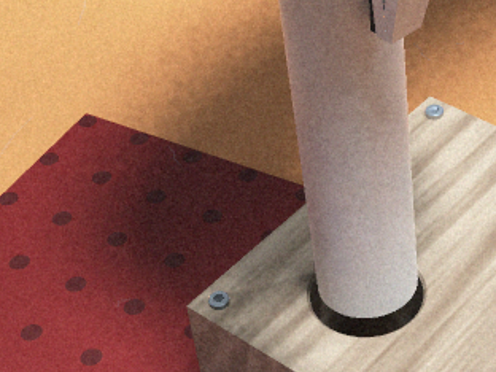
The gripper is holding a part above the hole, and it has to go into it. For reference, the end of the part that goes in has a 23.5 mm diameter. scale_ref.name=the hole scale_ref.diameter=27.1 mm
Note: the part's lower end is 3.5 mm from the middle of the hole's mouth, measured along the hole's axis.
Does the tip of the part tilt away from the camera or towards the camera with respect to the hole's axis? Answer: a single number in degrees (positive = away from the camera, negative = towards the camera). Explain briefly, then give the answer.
If it were straight, the part would be seen about 43° from end-on
It's seen about 45° from end-on
Its upper end leans 45 - 43 = 2° away from the camera, so its tip points towards the camera
=> -2
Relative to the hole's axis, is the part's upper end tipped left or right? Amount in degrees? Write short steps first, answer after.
Tip at (367, 284)
50 mm back along its center line: (351, 114)
If it were straight, that would be at (358, 118)
The difference has a component of 7.0 px left
At about 4.84 px/mm, that's 7.0 / 4.84 = 1.4 mm
Its upper end leans asin(1.4 / 50) = 2° that way, so its tip points right
=> left, 2 degrees
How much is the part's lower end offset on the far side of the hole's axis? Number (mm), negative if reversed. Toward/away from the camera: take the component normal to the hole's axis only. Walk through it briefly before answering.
Tip at (367, 284), hole at (366, 292)
Gap along the axis ≈ 3.5 mm
Pushed straight in, it lands at (368, 294)
Its miss has a component of 2.9 px towards the camera
Scale that way ≈ 3.08 px/mm
Offset = 2.9 / 3.08 = 0.9 mm
=> -0.9
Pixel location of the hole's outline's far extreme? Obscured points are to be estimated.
(364, 251)
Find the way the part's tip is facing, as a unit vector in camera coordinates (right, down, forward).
[0.07, 0.70, 0.71]
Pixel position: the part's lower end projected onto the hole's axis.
(365, 281)
